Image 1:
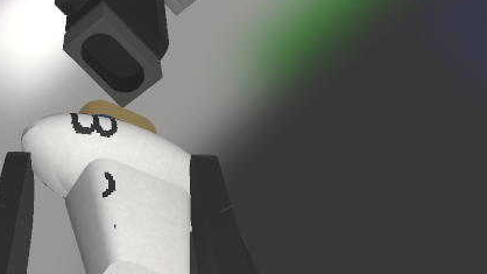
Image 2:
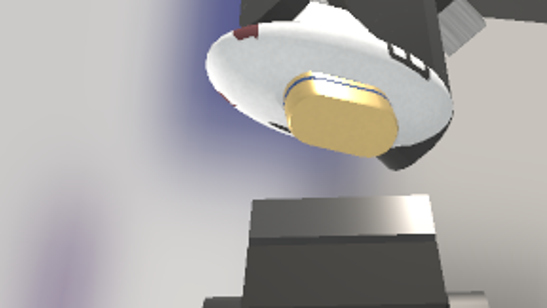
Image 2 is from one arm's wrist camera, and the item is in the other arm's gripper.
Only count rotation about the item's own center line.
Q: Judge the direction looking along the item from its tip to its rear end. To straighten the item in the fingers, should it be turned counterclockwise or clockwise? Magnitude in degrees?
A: Clockwise, 29°
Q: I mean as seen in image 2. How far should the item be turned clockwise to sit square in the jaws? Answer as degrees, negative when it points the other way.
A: +29
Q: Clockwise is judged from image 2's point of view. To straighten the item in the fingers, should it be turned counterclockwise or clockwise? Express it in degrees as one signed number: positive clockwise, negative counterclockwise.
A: +29
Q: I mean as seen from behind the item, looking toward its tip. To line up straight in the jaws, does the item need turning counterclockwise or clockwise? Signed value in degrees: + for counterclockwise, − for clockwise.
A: +29
